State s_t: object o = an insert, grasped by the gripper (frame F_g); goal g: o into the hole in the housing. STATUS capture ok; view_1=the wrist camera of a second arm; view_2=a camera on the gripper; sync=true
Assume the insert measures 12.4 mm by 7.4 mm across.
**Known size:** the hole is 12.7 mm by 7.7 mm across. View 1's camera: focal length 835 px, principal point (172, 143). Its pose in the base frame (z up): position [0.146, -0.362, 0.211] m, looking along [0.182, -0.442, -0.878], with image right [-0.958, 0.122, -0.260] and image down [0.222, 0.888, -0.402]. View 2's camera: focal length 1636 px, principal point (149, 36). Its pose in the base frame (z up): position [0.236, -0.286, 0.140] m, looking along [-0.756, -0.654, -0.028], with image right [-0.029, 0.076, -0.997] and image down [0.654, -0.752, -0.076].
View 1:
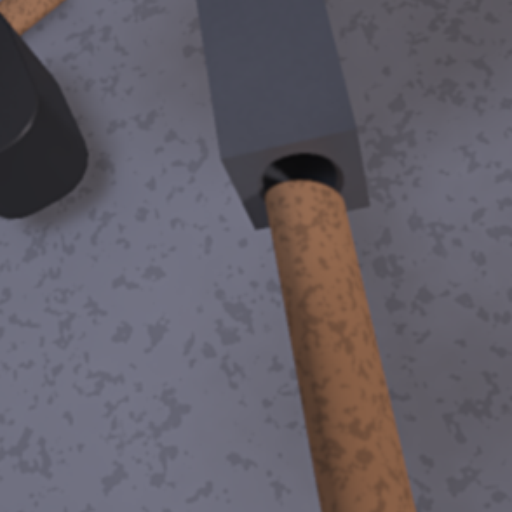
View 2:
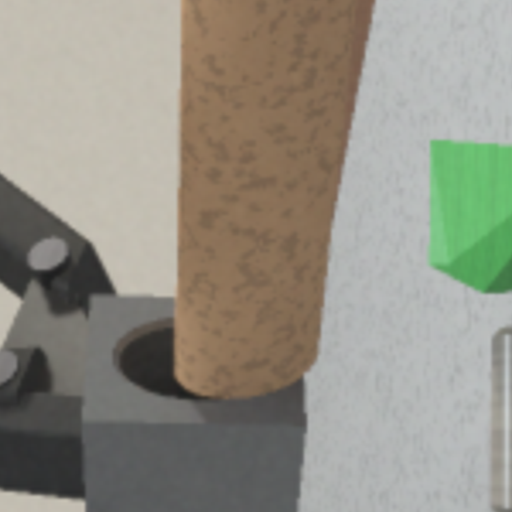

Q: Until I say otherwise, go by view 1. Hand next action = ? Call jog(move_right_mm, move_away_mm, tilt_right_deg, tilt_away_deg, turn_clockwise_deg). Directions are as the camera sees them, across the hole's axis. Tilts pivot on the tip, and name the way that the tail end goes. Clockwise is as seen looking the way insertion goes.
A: jog(-0.1, -4.4, 0, 0, 18)
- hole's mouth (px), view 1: (301, 184)
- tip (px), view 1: (305, 203)
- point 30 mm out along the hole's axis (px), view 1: (364, 493)
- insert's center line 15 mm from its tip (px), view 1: (333, 338)
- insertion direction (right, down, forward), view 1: [-0.10, -0.86, 0.51]
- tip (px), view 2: (247, 359)
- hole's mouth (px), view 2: (194, 357)
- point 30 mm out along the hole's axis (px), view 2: (202, 93)
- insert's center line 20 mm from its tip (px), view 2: (257, 192)
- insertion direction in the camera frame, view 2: [0.00, 0.76, 0.65]
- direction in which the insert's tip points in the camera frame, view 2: [0.00, 0.76, 0.65]
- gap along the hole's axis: 0 mm
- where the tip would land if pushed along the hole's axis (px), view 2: (247, 360)
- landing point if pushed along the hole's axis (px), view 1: (305, 202)
